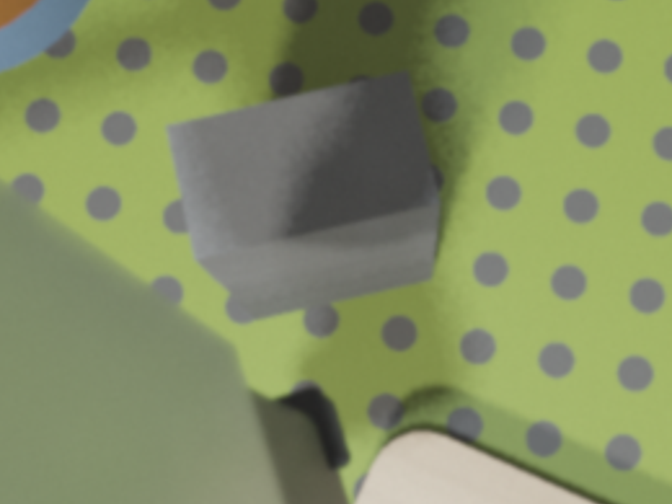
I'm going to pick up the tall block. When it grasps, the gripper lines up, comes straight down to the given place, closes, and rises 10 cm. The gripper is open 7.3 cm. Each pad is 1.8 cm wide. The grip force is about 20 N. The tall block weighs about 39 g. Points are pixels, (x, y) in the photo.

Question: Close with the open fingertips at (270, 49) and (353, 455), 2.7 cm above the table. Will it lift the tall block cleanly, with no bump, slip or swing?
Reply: Yes
